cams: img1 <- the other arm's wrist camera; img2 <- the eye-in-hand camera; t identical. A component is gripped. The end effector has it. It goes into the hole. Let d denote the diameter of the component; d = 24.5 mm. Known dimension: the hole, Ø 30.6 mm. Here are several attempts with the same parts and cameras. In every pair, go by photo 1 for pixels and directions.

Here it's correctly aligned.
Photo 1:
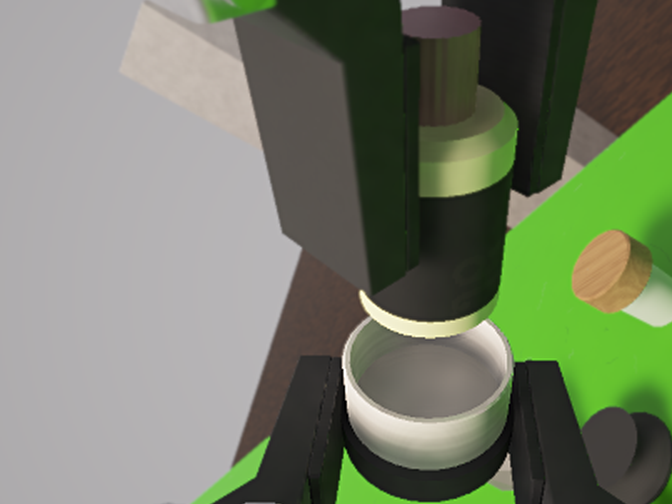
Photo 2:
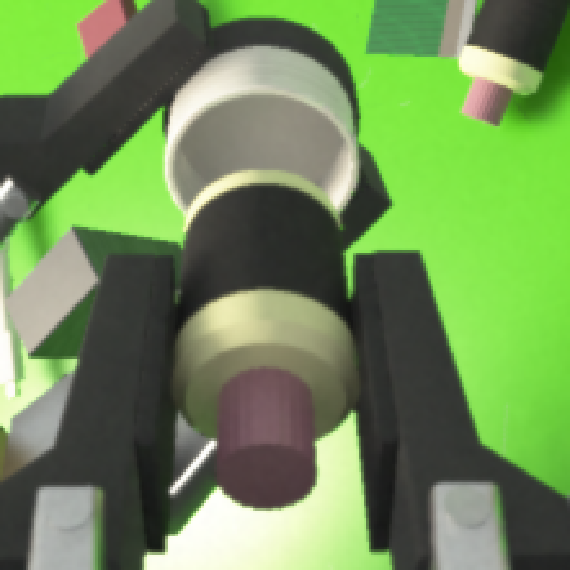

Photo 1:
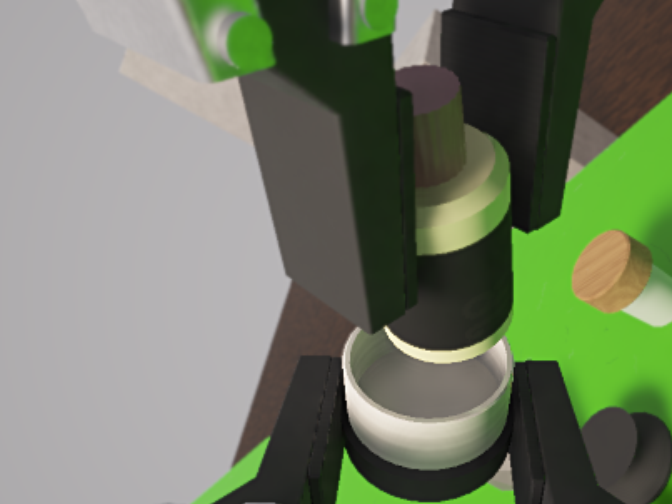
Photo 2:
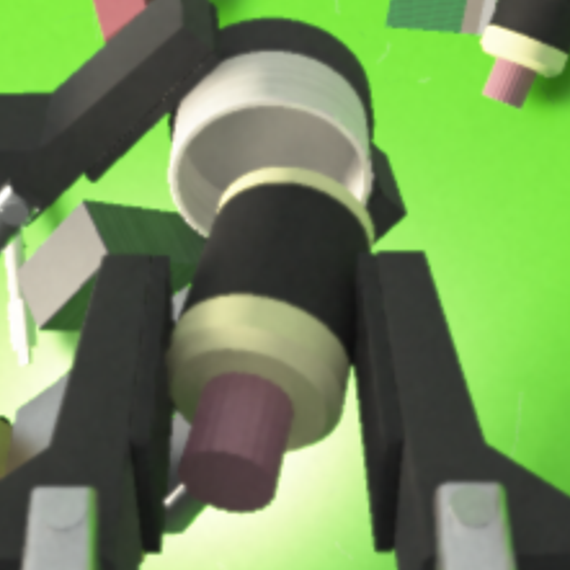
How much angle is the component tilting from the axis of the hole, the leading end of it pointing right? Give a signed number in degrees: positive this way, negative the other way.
7
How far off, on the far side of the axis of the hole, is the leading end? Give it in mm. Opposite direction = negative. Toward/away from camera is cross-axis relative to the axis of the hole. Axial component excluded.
2.5

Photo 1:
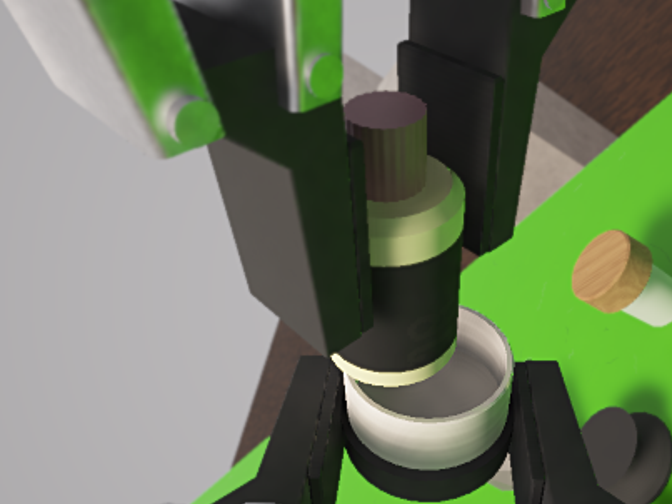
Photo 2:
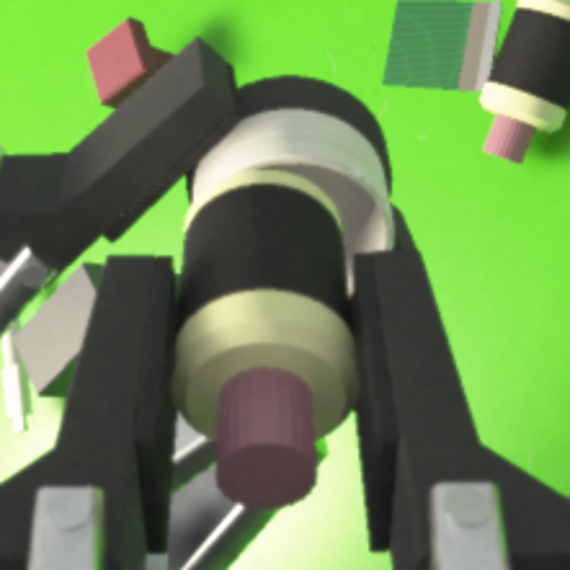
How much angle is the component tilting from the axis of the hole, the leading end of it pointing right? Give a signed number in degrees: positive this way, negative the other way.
0
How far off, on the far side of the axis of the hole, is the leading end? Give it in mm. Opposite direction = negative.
0.5

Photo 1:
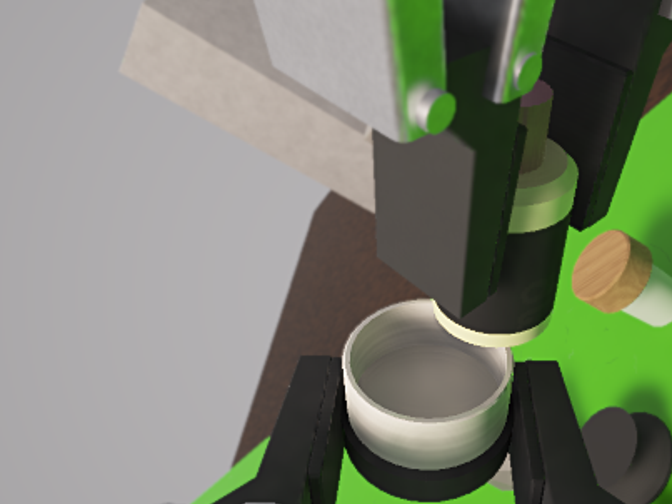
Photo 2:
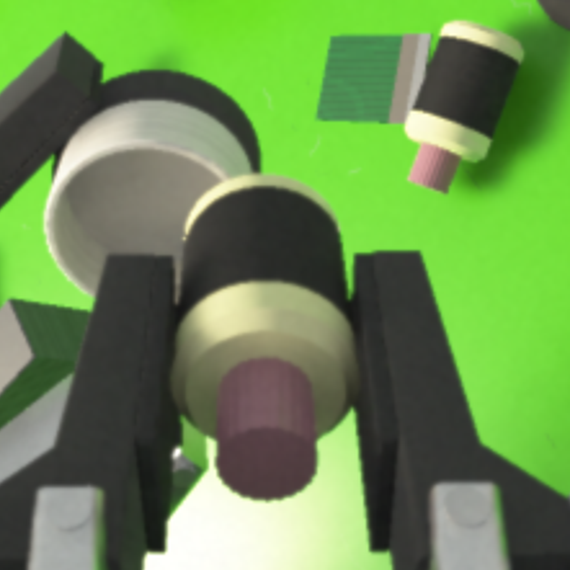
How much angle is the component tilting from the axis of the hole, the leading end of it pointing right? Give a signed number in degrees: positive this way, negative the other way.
0
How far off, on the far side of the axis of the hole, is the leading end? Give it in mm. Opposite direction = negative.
13.5
